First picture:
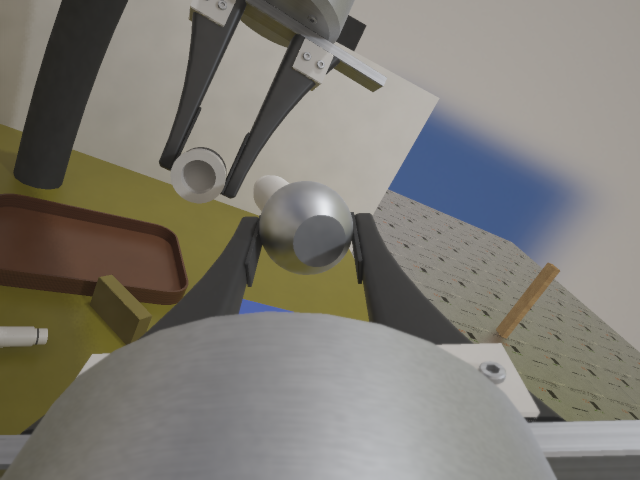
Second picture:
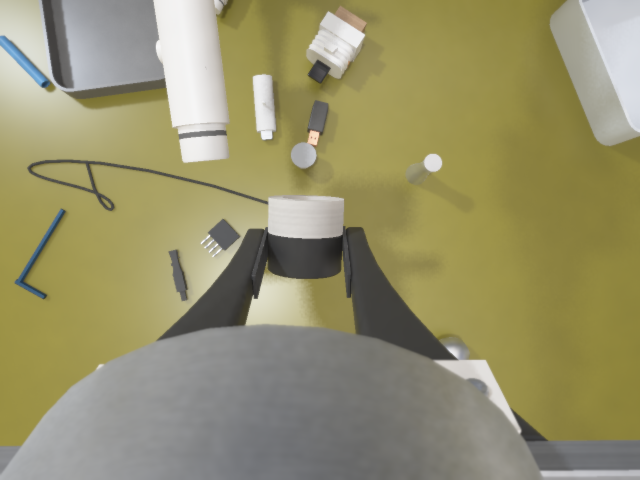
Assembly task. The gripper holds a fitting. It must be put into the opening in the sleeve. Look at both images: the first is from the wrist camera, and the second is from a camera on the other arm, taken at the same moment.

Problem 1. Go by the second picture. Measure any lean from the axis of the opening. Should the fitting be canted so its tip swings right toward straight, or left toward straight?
Left
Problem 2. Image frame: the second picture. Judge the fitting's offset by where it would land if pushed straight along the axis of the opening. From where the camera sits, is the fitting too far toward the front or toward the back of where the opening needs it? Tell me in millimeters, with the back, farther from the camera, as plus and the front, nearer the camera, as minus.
-5.5 mm
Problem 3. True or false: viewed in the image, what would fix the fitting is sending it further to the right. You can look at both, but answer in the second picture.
True
